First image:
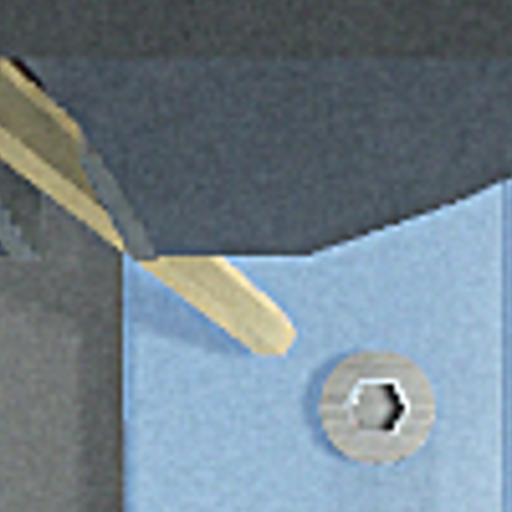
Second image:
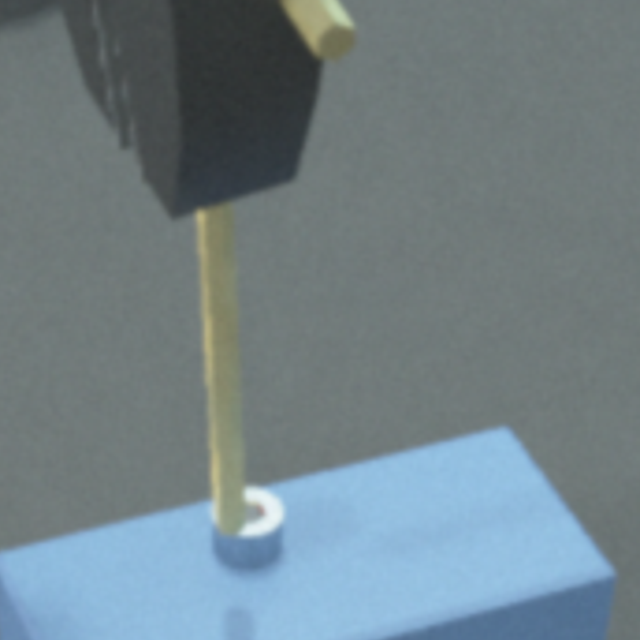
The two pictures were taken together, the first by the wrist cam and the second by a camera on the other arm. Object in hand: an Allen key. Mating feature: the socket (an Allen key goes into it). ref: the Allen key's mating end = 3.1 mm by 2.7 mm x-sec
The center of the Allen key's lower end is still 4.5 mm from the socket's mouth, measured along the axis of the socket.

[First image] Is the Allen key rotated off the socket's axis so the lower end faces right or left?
right
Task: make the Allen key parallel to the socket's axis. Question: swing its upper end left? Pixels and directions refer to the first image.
no
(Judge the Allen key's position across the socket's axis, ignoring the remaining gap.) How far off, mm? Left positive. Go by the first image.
6.5 mm
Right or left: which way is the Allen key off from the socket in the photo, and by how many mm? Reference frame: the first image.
Left, 6.5 mm
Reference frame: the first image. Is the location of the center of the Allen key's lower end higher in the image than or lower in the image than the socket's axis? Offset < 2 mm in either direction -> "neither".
higher
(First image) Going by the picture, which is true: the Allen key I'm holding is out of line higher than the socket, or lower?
higher
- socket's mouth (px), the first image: [377, 407]
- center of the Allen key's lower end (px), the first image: [272, 335]
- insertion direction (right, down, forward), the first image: [0.00, -0.01, 1.00]
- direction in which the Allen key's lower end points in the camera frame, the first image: [0.10, 0.07, 0.99]
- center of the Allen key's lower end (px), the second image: [230, 526]
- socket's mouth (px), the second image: [247, 511]
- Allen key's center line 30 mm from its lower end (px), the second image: [219, 295]
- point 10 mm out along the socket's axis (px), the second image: [247, 433]
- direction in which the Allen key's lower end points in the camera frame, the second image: [-0.03, 0.55, 0.84]
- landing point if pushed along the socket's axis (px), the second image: [231, 561]
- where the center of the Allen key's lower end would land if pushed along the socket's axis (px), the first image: [276, 339]
